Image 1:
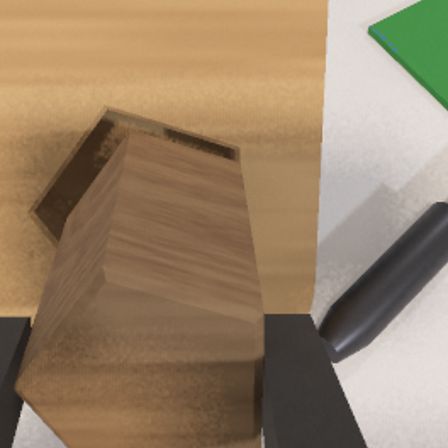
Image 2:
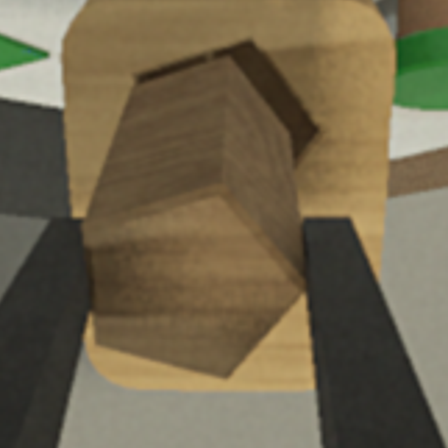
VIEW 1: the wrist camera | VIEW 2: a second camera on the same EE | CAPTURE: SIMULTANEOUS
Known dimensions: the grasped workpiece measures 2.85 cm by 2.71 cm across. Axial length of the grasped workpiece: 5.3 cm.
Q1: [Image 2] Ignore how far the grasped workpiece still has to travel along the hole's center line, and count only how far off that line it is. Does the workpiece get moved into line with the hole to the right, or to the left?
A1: right

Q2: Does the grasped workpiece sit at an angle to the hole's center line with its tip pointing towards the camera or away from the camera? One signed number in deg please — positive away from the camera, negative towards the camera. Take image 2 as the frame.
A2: 0

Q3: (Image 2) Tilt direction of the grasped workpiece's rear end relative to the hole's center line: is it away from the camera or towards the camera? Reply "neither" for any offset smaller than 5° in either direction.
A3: neither

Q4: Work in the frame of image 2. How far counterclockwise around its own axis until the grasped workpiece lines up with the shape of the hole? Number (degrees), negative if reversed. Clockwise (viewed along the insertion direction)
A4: 0
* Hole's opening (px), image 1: [144, 213]
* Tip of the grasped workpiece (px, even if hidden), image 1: [163, 214]
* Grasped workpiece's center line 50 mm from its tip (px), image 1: [151, 378]
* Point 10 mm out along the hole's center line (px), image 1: [141, 237]
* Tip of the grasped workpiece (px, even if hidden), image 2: [203, 132]
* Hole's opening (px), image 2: [220, 132]
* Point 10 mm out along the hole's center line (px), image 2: [219, 154]
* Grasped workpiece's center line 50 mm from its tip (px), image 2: [187, 281]
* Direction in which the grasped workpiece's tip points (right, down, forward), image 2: [-0.01, -0.35, 0.94]
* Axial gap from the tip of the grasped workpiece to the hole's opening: 0.3 mm
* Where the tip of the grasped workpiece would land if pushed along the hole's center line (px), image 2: [203, 131]
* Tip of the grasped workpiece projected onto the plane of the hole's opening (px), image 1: [163, 213]
